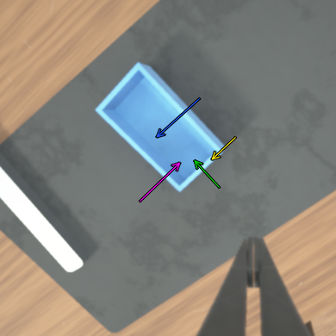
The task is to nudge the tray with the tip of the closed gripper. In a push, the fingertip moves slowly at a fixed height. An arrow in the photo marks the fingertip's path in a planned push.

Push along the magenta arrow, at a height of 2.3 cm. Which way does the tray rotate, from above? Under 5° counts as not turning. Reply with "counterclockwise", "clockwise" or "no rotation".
counterclockwise
